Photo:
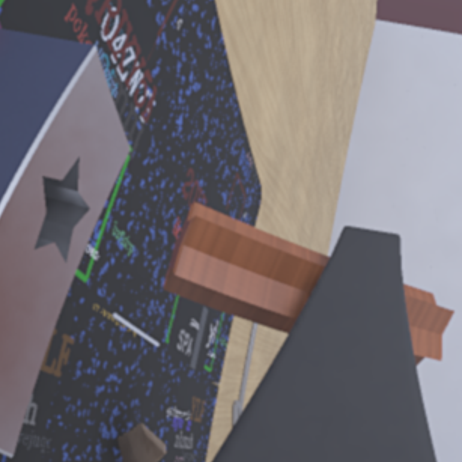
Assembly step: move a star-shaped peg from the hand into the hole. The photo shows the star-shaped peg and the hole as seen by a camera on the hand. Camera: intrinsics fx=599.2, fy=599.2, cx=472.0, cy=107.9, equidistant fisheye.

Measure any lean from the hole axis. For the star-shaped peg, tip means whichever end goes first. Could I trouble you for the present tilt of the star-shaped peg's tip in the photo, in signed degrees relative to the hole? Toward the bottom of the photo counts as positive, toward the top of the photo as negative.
-9°
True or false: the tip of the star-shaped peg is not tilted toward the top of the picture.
False
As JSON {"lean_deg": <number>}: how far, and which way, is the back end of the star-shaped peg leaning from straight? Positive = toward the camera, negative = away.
{"lean_deg": -25}
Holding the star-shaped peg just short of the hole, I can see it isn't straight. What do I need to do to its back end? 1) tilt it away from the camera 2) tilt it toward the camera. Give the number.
2
